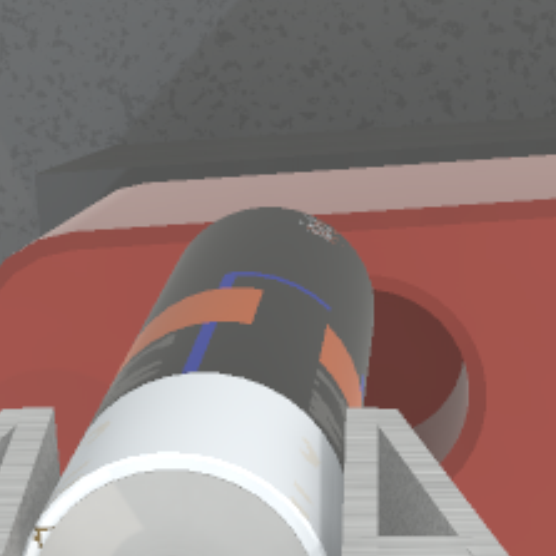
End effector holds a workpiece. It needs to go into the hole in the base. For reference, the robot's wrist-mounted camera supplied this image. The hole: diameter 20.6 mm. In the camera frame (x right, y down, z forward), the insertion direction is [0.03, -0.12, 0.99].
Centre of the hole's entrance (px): (363, 395)
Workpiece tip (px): (271, 306)
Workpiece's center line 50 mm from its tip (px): (205, 512)
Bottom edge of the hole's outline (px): (363, 498)
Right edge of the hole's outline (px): (469, 396)
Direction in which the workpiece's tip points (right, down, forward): [0.03, -0.22, 0.97]
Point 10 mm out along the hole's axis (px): (360, 417)
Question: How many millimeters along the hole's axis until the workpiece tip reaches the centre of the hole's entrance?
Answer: Unclear from nearly end-on: roughly 3 to 24 mm. A look from the side would settle it.
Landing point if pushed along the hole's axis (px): (286, 278)
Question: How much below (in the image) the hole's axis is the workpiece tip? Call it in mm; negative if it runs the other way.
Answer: -11.6
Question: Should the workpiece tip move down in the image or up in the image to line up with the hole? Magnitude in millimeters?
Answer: Down, 11.6 mm
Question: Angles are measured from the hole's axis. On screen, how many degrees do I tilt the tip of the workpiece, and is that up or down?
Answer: 6°, down
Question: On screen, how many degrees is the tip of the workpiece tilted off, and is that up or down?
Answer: 6°, up
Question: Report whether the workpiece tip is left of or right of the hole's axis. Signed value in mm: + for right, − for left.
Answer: -7.6
